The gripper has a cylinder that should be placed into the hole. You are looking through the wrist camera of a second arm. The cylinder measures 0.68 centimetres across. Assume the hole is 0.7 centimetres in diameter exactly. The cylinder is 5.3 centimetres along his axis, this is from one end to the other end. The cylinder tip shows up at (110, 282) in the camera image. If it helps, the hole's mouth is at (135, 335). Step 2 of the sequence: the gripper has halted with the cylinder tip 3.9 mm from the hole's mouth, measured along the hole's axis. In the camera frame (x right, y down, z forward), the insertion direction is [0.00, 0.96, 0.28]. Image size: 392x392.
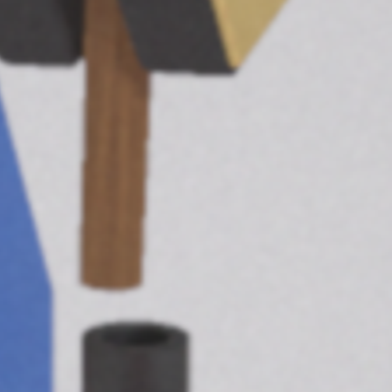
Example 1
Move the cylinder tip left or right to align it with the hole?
Right
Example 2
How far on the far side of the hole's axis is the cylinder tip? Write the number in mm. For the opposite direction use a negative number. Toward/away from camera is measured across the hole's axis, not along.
+6.2
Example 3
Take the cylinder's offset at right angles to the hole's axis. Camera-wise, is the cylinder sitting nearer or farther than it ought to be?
farther
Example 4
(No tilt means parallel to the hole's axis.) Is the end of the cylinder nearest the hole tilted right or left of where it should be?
left
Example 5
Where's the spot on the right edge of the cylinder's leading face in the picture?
(143, 283)
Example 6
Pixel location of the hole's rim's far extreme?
(135, 325)
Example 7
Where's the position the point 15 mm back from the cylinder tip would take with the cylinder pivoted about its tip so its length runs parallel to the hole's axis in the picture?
(111, 139)
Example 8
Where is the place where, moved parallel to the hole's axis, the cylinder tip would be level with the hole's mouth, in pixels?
(110, 318)
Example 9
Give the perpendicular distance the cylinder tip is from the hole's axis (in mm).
6.8
